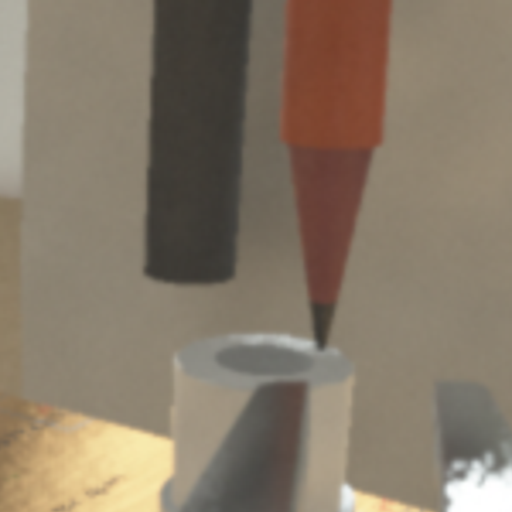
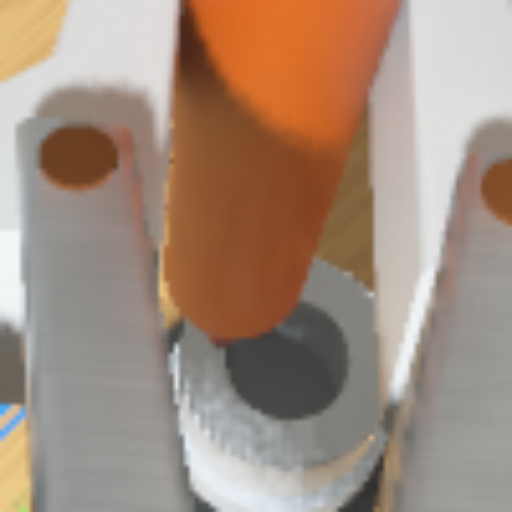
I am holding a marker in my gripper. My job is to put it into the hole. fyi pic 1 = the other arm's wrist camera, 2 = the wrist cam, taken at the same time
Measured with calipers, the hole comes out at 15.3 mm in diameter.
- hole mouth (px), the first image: [264, 359]
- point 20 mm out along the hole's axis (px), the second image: [296, 318]
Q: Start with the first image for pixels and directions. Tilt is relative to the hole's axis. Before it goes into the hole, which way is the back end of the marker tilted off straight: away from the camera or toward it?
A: The back end is tilted 2° toward the camera.
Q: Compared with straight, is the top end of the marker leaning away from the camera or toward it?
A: Toward
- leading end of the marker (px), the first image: [320, 349]
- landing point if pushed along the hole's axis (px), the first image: [320, 360]
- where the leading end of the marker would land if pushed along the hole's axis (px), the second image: [219, 347]
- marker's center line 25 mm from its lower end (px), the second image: [230, 287]
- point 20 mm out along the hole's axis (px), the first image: [272, 229]
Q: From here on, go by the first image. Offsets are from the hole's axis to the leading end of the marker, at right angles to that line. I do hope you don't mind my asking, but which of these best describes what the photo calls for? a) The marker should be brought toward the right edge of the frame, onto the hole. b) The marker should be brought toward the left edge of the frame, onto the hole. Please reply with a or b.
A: b
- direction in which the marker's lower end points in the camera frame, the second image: [0.01, 0.41, 0.91]
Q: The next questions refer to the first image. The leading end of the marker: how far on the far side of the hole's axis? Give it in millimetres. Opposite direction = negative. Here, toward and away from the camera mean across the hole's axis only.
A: 1.3
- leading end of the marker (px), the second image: [219, 344]
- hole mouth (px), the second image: [287, 358]
